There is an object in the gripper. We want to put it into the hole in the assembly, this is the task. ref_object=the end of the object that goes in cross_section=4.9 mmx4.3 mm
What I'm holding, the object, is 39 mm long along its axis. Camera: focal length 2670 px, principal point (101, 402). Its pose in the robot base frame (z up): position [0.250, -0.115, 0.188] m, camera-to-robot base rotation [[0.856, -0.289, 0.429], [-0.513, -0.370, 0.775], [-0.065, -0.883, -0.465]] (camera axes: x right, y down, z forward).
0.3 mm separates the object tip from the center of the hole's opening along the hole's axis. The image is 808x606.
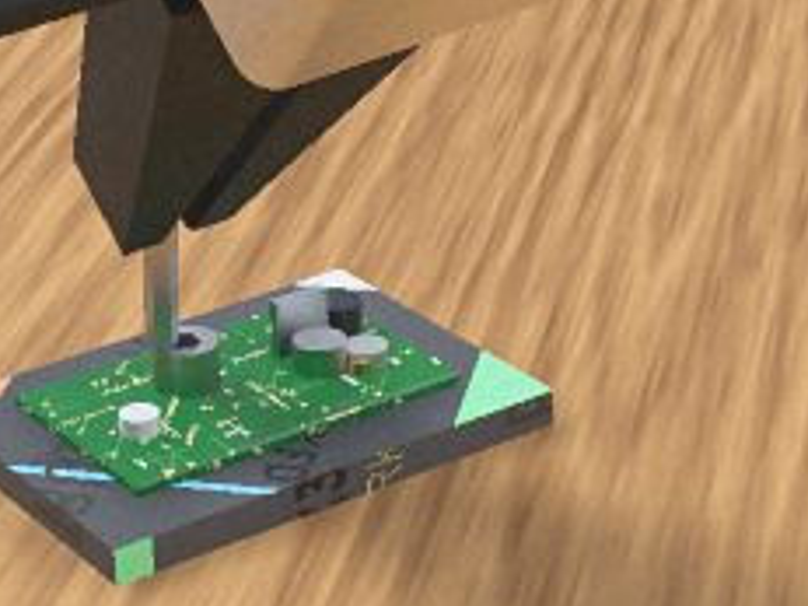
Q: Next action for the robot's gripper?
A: Tilt the object's top 2 deg to the left and 3 deg away from the viewer, pivoting on its tip. Move the object 3.4 mm to the right and 0.6 mm away from the viewer. Then guide it straight in.
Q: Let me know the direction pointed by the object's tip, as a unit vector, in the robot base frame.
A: [-0.01, 0.07, -1.00]
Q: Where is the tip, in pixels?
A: (161, 342)
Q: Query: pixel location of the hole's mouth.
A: (185, 340)
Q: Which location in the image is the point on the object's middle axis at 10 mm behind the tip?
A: (161, 281)
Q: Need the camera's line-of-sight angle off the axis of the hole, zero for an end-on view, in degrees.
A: 64 deg
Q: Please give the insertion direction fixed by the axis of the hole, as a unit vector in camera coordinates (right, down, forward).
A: [0.06, 0.88, 0.46]
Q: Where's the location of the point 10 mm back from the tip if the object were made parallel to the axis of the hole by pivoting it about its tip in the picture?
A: (158, 279)
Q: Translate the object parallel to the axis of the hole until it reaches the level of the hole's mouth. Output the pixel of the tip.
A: (161, 344)
